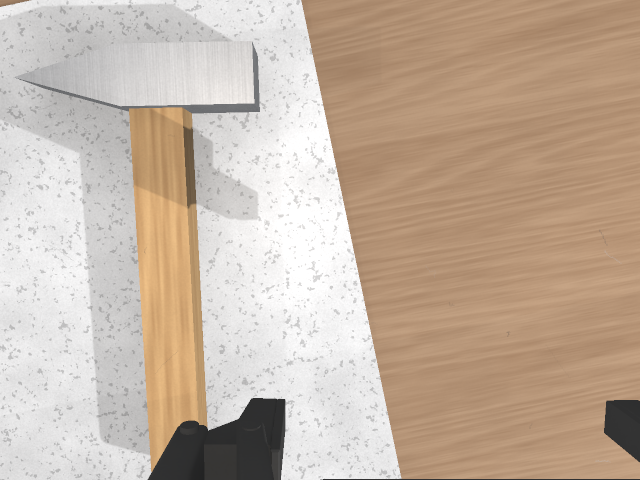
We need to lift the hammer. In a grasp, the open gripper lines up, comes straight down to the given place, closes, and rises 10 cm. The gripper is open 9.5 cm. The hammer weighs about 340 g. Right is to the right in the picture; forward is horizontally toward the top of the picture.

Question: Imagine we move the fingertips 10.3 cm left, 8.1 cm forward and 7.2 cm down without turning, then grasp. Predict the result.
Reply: It's held firmly, and lifts cleanly.
